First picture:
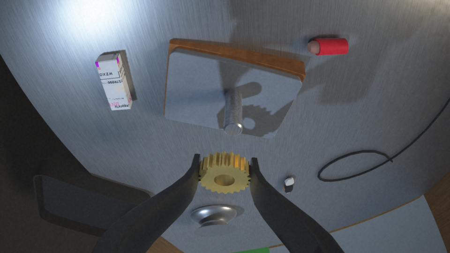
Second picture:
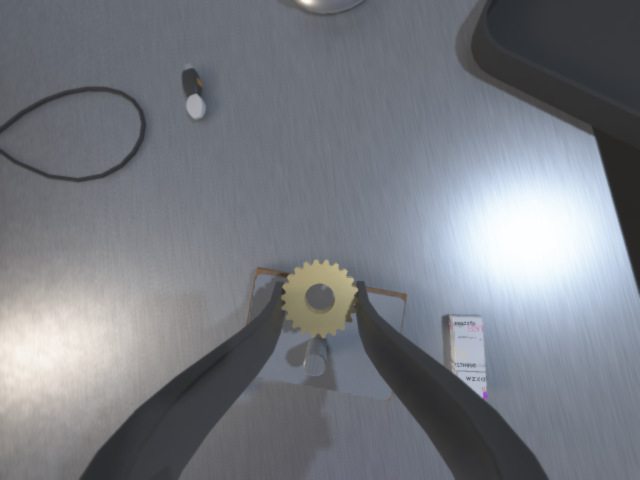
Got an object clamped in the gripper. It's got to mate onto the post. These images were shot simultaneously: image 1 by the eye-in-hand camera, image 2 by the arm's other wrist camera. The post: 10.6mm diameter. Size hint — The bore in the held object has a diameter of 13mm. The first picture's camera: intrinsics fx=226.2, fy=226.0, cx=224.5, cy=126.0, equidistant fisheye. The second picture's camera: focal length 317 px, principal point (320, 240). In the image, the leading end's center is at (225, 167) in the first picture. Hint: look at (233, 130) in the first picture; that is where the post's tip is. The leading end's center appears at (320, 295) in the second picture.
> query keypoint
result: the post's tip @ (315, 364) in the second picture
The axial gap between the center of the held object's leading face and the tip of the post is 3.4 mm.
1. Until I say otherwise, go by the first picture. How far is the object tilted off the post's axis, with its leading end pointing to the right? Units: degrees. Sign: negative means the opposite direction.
0

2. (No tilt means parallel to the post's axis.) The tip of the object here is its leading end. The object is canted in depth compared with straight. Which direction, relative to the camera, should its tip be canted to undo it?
Toward the camera

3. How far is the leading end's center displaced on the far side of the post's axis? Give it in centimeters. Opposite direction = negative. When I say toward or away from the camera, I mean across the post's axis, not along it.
3.18

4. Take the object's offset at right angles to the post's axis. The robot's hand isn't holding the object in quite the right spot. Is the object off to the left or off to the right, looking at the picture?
It's off to the left.

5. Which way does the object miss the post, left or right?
left
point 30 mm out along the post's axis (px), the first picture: (231, 176)
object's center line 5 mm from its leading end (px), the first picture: (224, 174)
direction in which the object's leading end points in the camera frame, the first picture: [0.04, -0.68, 0.73]
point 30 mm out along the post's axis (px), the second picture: (311, 391)
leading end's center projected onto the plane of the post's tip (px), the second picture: (320, 294)
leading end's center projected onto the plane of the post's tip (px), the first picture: (225, 163)
